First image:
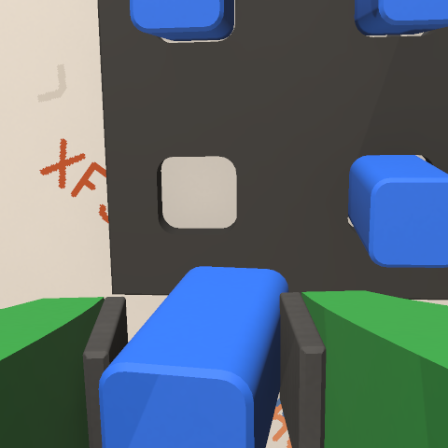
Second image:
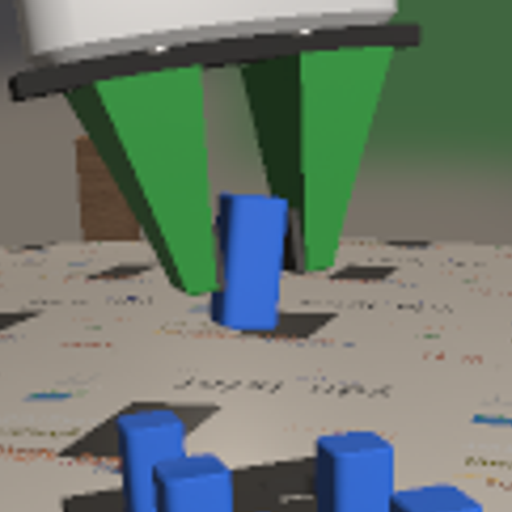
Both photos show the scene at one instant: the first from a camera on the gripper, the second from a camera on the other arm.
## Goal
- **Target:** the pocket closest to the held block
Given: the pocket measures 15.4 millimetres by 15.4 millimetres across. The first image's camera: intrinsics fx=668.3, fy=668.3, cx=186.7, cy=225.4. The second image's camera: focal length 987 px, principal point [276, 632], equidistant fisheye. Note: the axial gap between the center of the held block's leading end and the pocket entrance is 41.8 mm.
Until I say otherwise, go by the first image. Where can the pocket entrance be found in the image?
[196, 196]
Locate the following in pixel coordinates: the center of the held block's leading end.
[236, 317]
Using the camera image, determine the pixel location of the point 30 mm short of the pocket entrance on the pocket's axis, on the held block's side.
[176, 233]
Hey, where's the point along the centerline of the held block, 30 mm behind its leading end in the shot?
[179, 430]
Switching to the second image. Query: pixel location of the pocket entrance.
[295, 487]
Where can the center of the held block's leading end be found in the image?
[242, 324]
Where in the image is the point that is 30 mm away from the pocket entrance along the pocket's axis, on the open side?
[292, 373]
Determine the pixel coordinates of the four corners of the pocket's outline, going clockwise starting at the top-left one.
[257, 482], [311, 473], [334, 492], [277, 502]
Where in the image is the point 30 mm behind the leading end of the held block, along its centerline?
[252, 204]
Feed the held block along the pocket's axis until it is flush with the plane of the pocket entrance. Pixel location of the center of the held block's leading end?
[249, 481]
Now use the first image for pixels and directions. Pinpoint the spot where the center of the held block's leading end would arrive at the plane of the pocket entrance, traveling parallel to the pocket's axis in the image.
[245, 240]
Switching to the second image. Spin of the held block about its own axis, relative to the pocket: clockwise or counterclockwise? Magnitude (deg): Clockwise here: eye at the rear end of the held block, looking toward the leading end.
0 degrees
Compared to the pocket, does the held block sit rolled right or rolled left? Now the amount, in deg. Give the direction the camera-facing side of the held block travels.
0 degrees
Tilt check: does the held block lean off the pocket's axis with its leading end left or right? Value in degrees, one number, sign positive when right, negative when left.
-7
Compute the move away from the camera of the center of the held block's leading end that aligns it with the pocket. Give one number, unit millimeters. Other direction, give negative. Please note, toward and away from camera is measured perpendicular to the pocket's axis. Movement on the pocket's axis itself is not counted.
-5
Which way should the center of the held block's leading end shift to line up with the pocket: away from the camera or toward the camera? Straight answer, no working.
toward
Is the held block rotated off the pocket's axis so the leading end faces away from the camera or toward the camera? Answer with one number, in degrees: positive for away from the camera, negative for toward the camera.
-2
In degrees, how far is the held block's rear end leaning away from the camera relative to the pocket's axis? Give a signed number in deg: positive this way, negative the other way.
2
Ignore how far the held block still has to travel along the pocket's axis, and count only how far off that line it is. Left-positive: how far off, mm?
12 mm
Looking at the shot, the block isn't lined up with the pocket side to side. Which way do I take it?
Right
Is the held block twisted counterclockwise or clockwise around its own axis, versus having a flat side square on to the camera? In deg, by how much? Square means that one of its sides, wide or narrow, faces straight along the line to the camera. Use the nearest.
Can't tell exactly from this view: probably between 2 degrees clockwise and 33 degrees counterclockwise. I'd look again from closer, or from another side.
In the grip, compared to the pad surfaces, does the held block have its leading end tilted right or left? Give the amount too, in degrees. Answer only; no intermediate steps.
left, 13 degrees
